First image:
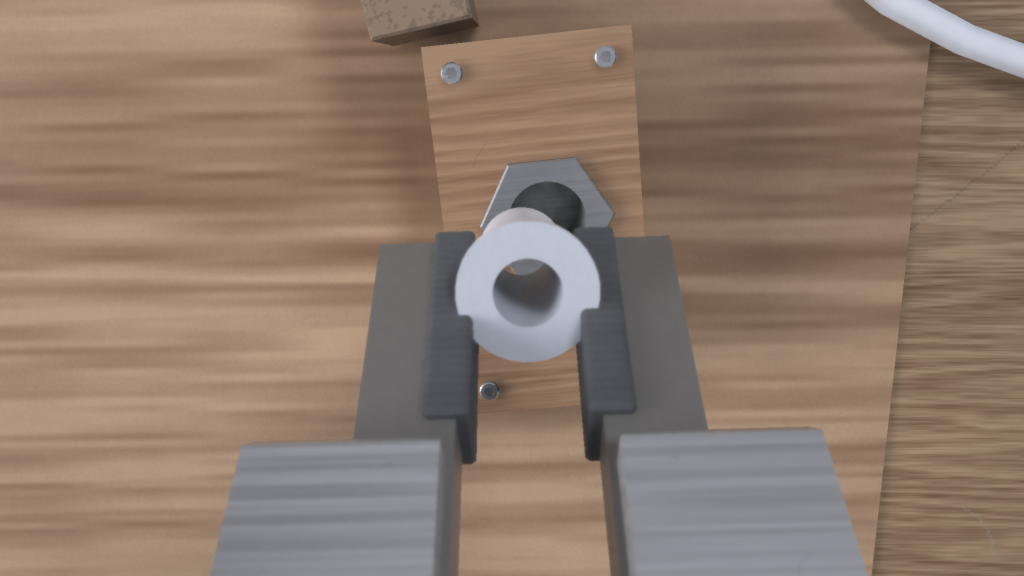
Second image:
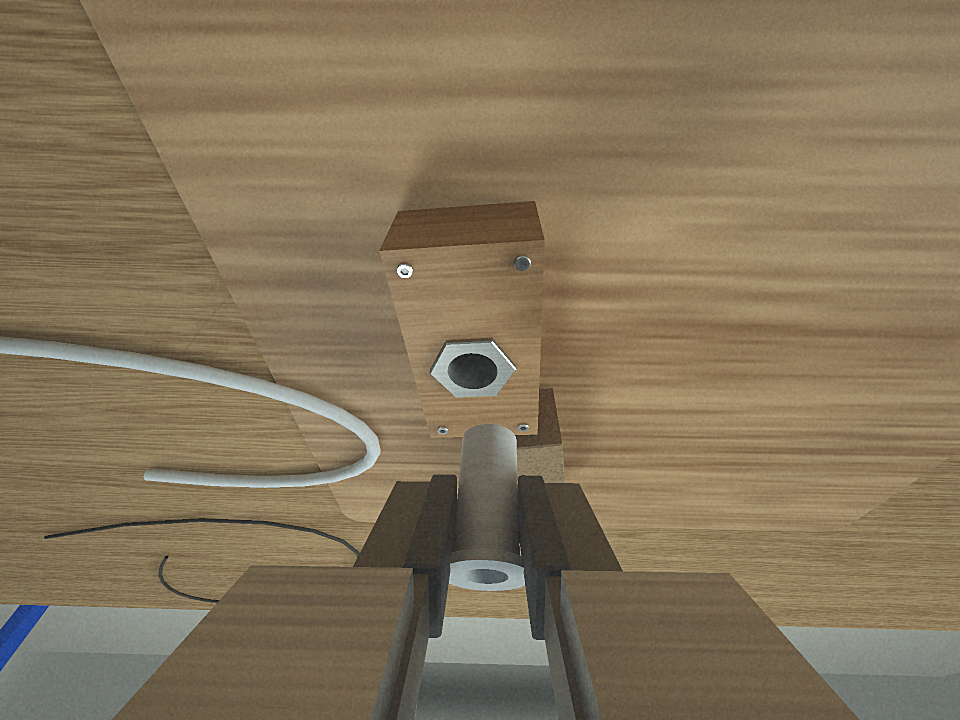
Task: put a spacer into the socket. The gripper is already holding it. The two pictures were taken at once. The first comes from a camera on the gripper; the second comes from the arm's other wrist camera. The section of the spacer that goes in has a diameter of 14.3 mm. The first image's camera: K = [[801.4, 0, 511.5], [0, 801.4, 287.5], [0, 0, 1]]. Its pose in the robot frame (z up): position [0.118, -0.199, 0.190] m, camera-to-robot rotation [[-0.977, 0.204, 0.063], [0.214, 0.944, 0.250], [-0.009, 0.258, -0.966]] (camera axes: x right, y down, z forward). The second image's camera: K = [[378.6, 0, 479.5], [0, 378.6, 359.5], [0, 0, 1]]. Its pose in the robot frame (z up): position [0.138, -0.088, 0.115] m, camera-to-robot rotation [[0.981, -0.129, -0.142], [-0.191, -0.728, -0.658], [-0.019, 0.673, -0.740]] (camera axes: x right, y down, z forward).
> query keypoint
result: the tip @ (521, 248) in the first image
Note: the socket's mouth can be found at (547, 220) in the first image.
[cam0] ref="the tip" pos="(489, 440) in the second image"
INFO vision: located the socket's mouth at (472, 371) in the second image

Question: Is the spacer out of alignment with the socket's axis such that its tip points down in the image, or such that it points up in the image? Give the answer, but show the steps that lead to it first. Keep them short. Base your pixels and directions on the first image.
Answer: Tip at (521, 248)
30 mm back along its center line: (527, 288)
If it were straight, that would be at (522, 294)
The difference has a component of 6.5 px up in the image
At about 7.07 px/mm, that's 6.5 / 7.07 = 0.9 mm
Its back end leans asin(0.9 / 30) = 2° that way, so its tip points down in the image
Final answer: Down
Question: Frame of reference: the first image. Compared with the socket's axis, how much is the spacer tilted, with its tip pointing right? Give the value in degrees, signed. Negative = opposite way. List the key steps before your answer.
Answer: Tip at (521, 248)
30 mm back along its center line: (527, 288)
If it were straight, that would be at (522, 294)
The difference has a component of 4.9 px right
At about 7.33 px/mm, that's 4.9 / 7.33 = 0.7 mm
Its back end leans asin(0.7 / 30) = 1° that way, so its tip points left
Final answer: -1
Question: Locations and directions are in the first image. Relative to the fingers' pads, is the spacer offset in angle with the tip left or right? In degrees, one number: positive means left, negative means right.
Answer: 1
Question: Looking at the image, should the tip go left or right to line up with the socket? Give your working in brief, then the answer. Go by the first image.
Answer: Tip at (521, 248), socket at (547, 220)
Gap along the axis ≈ 26.1 mm
Pushed straight in, it lands at (521, 221)
Its miss has a component of 26.2 px left
Scale that way ≈ 4.9 px/mm
Offset = 26.2 / 4.9 = 5.3 mm
Final answer: Right
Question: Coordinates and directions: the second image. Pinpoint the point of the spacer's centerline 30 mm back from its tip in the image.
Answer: (485, 561)
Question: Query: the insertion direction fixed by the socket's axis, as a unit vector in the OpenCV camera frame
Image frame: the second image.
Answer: [0.02, -0.67, 0.74]
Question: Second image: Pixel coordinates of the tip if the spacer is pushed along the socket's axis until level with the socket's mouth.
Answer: (489, 371)
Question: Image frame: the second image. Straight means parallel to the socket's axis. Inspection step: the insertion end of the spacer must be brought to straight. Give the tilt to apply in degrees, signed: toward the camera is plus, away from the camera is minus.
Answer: -2°
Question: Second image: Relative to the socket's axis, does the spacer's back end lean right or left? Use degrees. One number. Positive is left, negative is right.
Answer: 1
